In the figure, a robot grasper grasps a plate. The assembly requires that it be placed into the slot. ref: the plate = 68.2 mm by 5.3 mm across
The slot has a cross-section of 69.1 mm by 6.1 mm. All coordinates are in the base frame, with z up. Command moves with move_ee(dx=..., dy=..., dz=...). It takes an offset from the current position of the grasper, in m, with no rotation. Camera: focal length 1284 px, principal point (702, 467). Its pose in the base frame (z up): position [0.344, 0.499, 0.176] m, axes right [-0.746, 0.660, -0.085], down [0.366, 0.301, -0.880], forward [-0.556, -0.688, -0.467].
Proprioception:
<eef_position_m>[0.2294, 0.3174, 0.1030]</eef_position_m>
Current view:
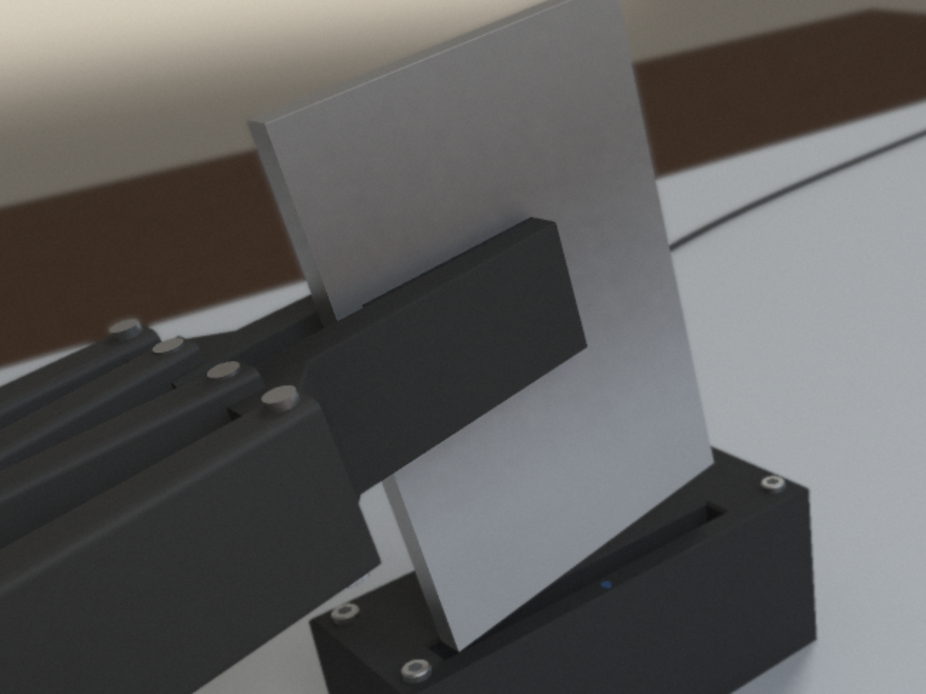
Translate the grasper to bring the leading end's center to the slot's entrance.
move_ee(dx=0.0001, dy=-0.0018, dz=-0.0069)
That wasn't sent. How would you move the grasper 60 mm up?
move_ee(dx=0.0000, dy=0.0000, dz=0.0600)
